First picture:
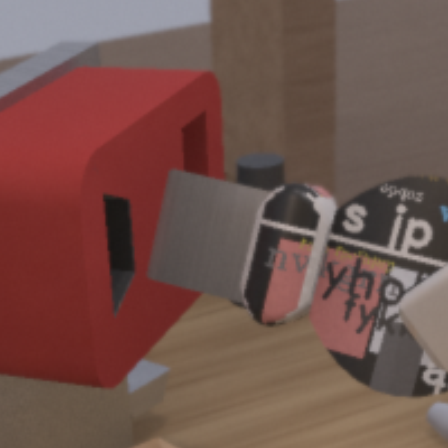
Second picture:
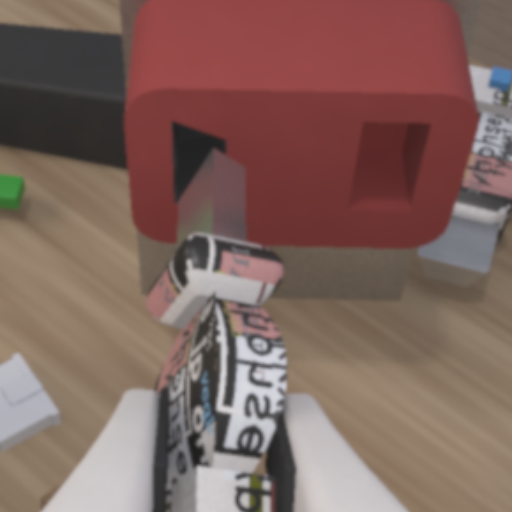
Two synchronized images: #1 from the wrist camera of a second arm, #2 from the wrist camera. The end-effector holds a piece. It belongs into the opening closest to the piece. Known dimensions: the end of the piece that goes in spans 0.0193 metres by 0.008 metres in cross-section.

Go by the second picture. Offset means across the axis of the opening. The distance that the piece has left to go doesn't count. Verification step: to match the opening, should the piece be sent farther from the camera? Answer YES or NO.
YES

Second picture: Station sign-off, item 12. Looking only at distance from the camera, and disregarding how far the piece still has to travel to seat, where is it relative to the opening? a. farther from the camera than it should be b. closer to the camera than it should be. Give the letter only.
b

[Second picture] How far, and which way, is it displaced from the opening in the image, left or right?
3.1 mm right

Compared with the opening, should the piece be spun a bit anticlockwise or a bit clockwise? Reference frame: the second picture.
anticlockwise

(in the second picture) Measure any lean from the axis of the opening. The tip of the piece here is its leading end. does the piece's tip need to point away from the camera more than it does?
yes

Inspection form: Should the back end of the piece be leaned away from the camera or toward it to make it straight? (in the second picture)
The back end should be leaned 10° toward the camera.

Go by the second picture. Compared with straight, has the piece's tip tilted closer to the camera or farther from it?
Closer to the camera.
